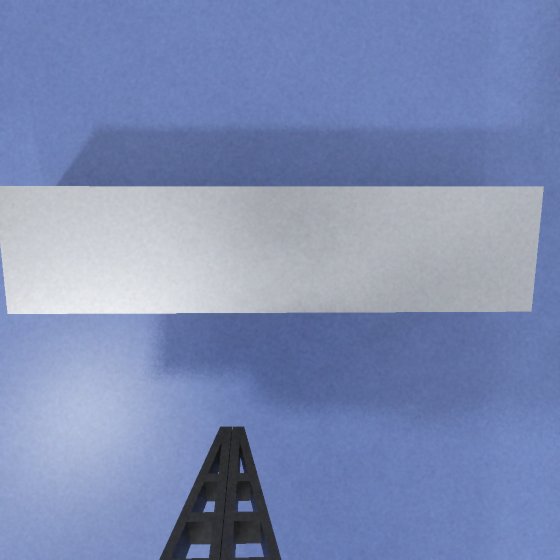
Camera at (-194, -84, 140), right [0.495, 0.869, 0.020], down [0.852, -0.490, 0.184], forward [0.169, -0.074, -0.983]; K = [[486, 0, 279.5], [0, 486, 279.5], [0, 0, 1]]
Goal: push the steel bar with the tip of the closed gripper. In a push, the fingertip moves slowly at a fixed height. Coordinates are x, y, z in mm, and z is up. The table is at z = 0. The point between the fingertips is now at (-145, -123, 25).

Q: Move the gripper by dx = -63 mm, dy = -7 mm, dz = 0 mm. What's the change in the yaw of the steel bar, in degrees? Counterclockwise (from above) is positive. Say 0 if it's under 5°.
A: -15

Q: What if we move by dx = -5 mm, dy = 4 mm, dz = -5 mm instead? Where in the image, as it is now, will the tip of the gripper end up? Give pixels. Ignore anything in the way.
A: (237, 403)

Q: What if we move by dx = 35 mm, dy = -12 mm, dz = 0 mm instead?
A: (259, 559)
